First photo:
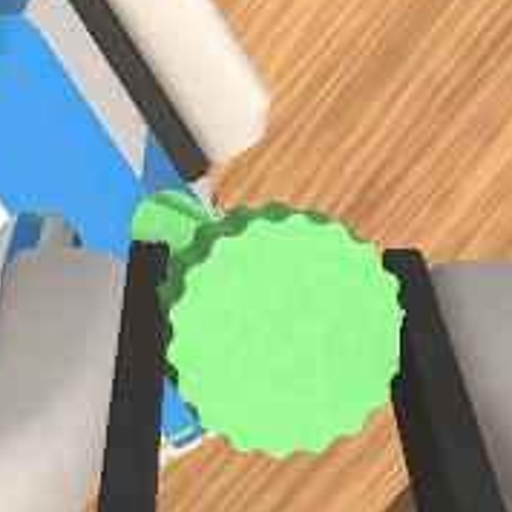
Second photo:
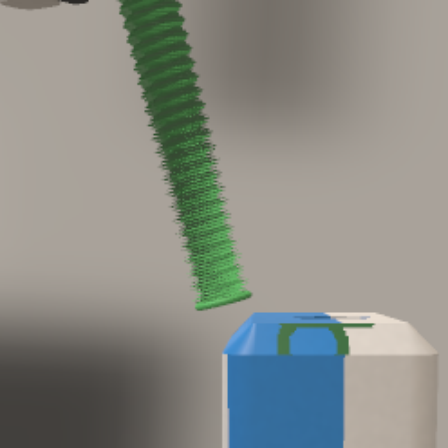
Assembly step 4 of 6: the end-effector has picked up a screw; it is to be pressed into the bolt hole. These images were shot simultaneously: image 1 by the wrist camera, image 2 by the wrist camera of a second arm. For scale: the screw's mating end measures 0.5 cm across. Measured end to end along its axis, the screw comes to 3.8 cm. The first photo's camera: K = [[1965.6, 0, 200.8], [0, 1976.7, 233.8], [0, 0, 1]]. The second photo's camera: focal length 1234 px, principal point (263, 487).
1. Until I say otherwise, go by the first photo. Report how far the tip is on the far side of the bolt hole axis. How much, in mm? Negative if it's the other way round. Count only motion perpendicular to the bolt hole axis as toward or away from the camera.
-3.9
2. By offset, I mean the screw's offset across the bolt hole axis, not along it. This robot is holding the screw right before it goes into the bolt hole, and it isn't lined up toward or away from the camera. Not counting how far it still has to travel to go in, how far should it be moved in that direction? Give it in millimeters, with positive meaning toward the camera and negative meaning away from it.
-3.9 mm
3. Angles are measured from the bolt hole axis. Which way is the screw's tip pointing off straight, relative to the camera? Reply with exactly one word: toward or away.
away
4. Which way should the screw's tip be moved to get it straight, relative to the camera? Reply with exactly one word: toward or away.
toward
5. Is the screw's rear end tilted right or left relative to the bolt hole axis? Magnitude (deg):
Right, 9°
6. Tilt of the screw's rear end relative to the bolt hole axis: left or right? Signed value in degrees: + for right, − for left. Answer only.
+9
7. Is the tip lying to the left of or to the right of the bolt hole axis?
Right
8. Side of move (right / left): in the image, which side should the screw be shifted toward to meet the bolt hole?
Left
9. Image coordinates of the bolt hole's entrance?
(37, 254)
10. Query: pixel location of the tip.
(165, 225)
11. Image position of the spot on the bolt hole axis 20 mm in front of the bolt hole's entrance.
(8, 364)
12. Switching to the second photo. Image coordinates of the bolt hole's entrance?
(332, 317)
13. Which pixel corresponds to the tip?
(224, 304)
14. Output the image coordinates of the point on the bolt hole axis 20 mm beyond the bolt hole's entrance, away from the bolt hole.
(334, 54)
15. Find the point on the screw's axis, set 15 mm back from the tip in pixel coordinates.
(177, 118)
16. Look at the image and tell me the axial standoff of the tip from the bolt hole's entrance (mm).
1.0 mm
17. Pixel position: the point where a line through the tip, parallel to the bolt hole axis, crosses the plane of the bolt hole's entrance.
(224, 316)
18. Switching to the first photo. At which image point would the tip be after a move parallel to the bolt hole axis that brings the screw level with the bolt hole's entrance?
(165, 220)
